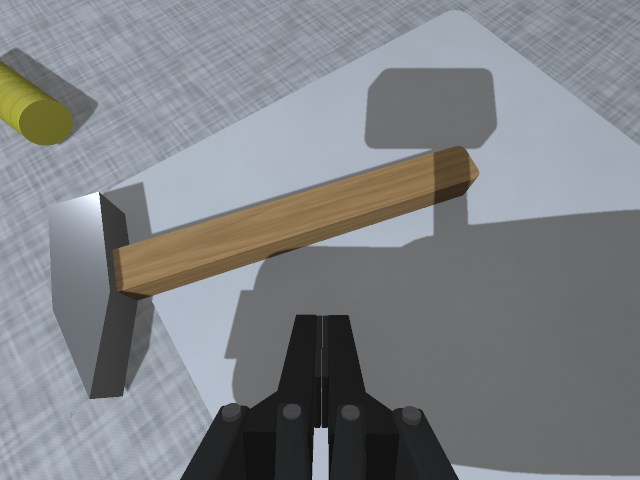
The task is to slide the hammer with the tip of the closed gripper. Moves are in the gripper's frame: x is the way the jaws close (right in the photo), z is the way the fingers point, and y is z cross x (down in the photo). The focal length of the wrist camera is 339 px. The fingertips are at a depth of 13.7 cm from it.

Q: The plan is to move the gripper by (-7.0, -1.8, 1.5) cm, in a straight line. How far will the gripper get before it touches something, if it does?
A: About 5.6 cm

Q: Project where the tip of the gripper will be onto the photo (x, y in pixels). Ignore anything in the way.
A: (161, 279)

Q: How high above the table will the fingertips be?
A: 1.1 cm
